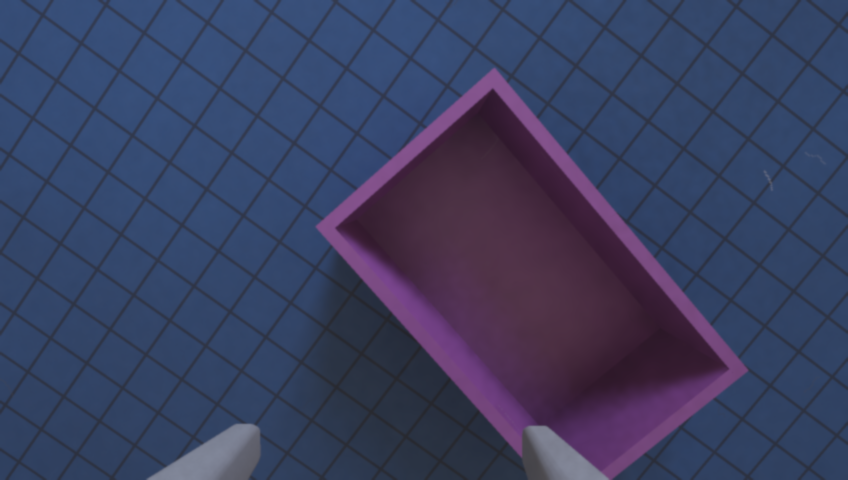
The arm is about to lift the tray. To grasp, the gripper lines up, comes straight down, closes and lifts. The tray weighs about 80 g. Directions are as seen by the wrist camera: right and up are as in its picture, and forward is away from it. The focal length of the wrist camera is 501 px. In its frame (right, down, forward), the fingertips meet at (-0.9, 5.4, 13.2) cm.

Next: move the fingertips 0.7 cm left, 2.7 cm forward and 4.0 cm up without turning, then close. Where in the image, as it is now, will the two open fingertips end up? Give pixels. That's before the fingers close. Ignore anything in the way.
(265, 282) and (483, 283)

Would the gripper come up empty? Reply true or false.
false

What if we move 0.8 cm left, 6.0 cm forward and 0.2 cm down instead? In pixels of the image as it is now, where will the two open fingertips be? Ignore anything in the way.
(292, 384) and (471, 385)

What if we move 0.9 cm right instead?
(293, 442) and (555, 444)

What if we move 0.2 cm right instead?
(269, 442) and (531, 444)

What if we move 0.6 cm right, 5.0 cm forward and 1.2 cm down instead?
(321, 421) and (511, 422)

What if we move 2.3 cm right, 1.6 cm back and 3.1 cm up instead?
(336, 336) and (635, 337)

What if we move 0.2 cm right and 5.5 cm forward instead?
(314, 382) and (498, 383)

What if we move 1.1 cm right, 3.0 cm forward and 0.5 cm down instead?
(323, 419) and (536, 421)
